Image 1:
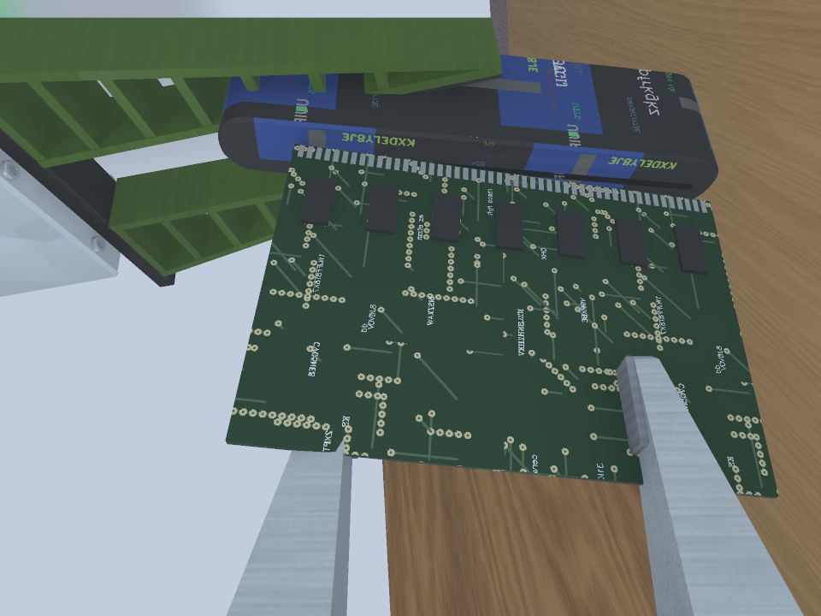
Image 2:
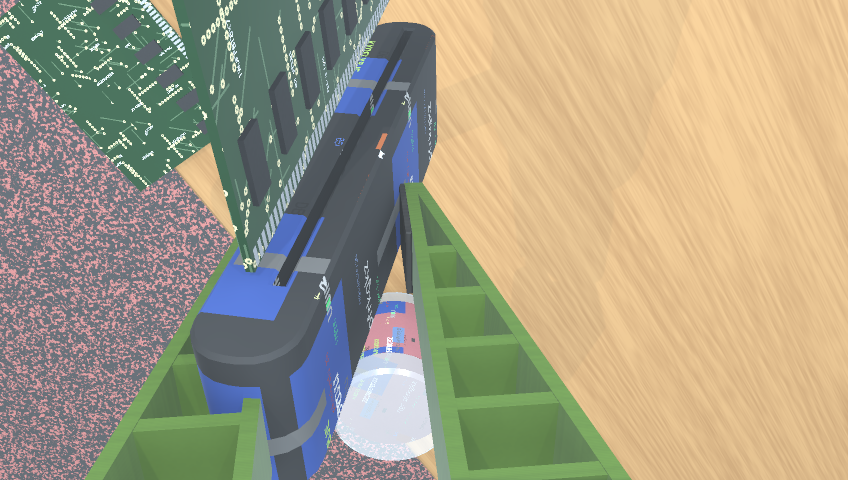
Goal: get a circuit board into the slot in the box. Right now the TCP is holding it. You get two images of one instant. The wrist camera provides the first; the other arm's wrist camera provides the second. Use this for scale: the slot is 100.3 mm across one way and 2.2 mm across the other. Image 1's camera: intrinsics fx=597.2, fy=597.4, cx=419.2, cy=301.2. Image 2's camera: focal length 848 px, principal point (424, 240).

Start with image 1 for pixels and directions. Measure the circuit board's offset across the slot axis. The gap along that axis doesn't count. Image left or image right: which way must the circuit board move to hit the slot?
Image left

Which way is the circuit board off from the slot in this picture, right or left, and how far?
Right, 1.5 mm

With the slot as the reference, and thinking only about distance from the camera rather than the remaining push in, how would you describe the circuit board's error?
Closer to the camera than the target

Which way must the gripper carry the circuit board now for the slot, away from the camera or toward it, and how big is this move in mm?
Away from the camera, 4.4 mm.

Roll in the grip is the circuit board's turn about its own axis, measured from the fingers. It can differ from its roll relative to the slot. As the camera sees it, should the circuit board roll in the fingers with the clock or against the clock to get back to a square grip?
against the clock

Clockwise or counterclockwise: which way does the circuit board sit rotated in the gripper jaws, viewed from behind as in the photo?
Clockwise

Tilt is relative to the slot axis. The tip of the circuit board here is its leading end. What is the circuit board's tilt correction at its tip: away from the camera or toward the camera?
The tip needs 3° toward the camera.

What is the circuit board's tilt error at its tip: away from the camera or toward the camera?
The tip is off by 3° away from the camera.

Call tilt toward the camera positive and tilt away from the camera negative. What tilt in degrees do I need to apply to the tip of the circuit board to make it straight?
+3°

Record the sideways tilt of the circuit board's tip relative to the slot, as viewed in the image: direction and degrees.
Right, 3°

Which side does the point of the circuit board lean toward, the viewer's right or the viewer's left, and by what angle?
The viewer's right, 3°
